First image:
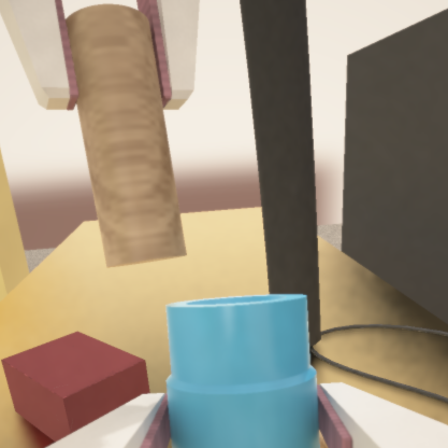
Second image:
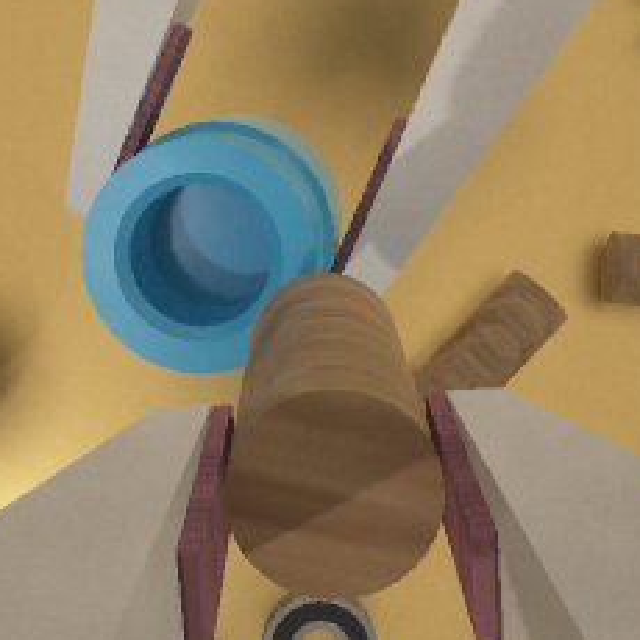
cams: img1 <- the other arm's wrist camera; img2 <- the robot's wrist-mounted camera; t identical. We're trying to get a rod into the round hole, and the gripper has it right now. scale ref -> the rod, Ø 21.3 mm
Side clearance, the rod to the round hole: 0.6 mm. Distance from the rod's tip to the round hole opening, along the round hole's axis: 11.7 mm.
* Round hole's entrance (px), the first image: (235,300)
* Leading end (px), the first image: (147,261)
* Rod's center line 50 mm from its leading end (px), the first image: (112,63)
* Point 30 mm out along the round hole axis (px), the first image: (228,183)
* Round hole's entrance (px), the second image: (197,258)
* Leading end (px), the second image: (323,344)
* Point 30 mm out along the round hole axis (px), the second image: (157,296)
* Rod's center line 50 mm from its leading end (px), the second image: (332,466)
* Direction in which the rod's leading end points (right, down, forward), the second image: [0.02, -0.15, 0.99]
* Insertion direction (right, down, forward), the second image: [0.11, -0.14, 0.98]
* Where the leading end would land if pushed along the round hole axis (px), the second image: (329,326)
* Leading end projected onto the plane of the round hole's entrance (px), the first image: (151,305)
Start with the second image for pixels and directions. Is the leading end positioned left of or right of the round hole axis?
Right
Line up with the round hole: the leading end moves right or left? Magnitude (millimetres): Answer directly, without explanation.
Left, 20.4 mm
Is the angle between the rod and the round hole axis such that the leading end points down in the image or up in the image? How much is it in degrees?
Up, 1°
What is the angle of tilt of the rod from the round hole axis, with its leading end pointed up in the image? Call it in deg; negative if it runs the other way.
1
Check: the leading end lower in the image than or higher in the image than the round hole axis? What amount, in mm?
Lower, 10.3 mm
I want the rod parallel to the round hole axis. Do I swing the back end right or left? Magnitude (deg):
Left, 5°
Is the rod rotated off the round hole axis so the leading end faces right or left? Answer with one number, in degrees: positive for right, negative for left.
-5
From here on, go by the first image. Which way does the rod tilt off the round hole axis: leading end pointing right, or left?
Right
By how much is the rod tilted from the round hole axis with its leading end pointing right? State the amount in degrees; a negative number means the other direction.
5
